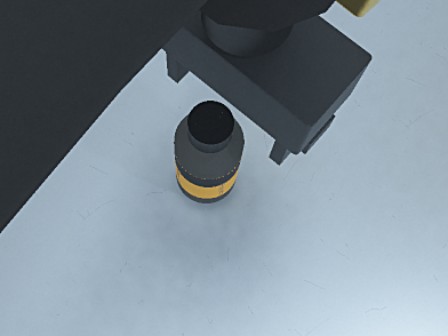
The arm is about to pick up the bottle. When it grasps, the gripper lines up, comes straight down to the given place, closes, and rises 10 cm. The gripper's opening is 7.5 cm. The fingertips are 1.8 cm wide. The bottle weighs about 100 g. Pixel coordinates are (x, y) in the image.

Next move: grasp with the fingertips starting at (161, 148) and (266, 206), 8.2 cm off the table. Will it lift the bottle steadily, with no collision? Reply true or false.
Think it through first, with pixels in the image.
Way in: clear.
The fingers overlap it by 2.3 cm from their tips.
They only catch its edge, so the first finger pushes it aside.
Answer: false
